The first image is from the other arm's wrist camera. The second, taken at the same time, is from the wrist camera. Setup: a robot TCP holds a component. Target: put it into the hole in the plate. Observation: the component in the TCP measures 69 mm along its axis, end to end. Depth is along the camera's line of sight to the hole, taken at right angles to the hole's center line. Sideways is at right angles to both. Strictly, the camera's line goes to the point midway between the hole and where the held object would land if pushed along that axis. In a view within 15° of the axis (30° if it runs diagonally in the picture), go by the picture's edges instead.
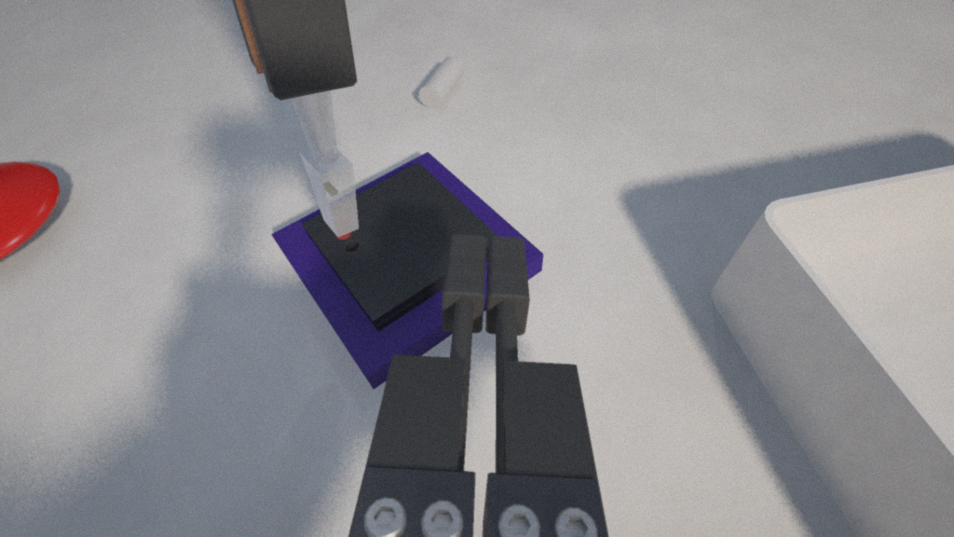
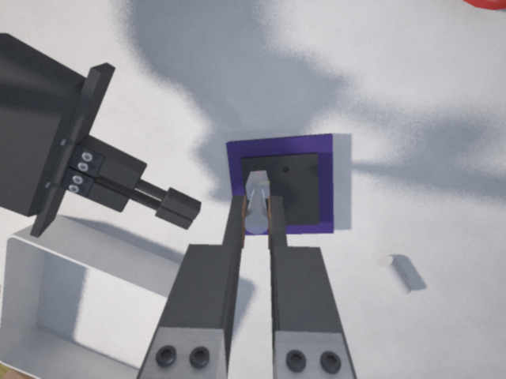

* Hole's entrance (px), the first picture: [351, 245]
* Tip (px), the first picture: [343, 234]
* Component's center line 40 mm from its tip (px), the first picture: [320, 132]
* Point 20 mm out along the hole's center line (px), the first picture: [338, 214]
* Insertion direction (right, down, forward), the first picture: [0.05, 0.59, 0.80]
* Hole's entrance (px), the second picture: [286, 169]
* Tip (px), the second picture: [258, 173]
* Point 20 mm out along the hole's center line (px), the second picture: [285, 175]
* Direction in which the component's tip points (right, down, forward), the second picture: [0.04, -0.44, 0.89]
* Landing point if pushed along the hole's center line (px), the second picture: [262, 165]
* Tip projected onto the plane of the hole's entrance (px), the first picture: [364, 280]
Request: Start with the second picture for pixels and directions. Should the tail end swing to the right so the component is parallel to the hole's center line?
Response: No
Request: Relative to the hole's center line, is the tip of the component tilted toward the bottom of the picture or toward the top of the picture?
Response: Up
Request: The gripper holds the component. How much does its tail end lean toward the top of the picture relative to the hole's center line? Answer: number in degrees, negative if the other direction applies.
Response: -9
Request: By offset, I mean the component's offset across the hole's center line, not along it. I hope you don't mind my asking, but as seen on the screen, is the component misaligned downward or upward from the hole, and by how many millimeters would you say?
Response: Upward, 3 mm
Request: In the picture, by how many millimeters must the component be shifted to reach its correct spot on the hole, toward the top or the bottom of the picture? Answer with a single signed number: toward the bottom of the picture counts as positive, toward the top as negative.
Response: +3 mm
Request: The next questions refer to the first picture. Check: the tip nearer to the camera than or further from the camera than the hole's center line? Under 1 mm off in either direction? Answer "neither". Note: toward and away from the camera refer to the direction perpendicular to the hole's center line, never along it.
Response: Nearer
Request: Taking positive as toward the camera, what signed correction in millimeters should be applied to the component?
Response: -20 mm
